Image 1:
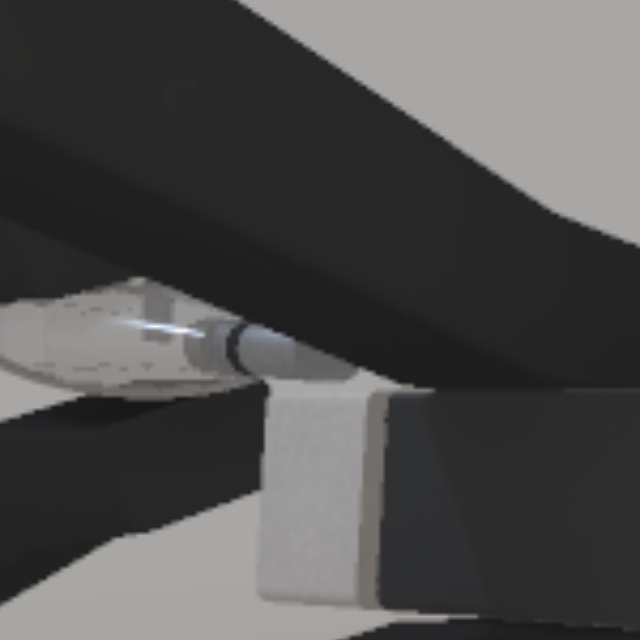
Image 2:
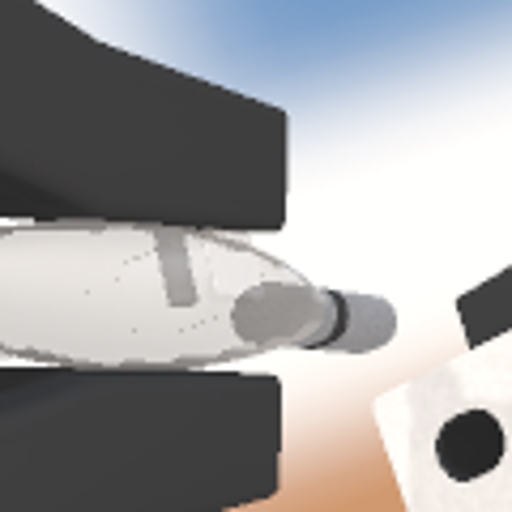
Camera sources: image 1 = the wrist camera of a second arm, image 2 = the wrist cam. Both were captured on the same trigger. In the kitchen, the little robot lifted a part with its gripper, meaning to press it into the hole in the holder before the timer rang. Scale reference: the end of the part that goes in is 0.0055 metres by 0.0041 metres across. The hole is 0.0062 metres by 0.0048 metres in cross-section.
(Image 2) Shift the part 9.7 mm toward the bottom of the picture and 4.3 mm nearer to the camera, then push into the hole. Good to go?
No. Swing the part's tail end 3° toward the bottom of the picture, pivoting on its leading end. Turn it 5° anticlockwise, as seen from its tail end. Then make that move, and guide it straight in.
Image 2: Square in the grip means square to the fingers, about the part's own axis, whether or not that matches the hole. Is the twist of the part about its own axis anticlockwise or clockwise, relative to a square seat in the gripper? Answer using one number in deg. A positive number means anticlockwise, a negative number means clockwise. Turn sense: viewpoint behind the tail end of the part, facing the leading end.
20
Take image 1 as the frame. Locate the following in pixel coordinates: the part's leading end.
(328, 353)
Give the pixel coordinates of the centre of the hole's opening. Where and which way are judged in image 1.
(372, 503)
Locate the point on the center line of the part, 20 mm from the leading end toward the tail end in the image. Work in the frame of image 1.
(152, 342)
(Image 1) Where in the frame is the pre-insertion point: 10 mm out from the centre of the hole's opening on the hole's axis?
(280, 500)
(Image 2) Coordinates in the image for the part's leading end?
(370, 325)
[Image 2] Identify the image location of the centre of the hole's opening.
(470, 445)
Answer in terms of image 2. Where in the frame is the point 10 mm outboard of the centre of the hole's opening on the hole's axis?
(390, 451)
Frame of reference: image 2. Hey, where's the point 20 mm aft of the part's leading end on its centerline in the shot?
(176, 303)
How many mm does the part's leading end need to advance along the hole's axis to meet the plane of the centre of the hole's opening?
6.4 mm
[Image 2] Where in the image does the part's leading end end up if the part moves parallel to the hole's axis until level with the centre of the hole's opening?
(421, 326)
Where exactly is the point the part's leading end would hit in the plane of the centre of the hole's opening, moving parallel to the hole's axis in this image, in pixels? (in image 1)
(388, 352)
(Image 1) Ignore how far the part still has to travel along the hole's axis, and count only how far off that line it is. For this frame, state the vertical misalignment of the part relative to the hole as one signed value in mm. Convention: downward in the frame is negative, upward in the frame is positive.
+10.5 mm
